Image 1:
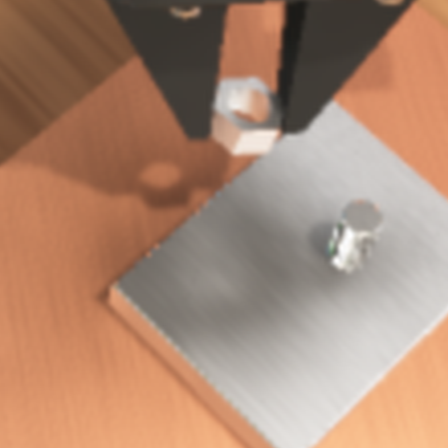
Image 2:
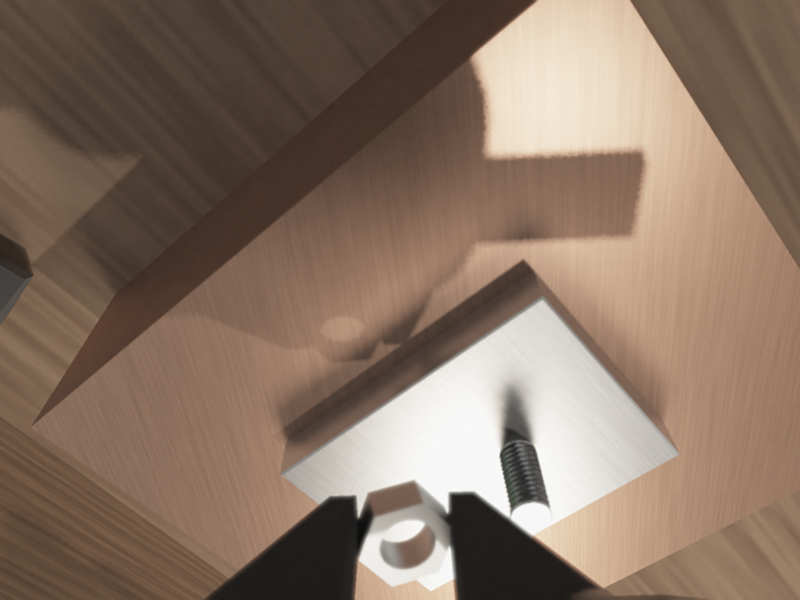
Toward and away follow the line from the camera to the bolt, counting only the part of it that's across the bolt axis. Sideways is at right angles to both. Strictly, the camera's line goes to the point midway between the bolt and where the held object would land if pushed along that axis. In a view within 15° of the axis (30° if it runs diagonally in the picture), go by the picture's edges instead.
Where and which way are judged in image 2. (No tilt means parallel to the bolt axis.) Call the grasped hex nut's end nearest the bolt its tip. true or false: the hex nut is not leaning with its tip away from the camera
false

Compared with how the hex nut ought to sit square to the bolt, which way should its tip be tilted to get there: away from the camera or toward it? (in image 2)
Toward it

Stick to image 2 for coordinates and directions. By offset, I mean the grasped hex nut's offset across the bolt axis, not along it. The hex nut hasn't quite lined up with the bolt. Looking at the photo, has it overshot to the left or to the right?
It has overshot to the left.

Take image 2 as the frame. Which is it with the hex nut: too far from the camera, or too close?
Too close to the camera, 16.9 mm.

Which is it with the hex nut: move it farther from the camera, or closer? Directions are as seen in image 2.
Move it farther from the camera, 16.9 mm.

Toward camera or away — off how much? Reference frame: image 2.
16.9 mm toward the camera.

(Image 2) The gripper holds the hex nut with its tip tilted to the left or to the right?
The tip is tilted to the left.
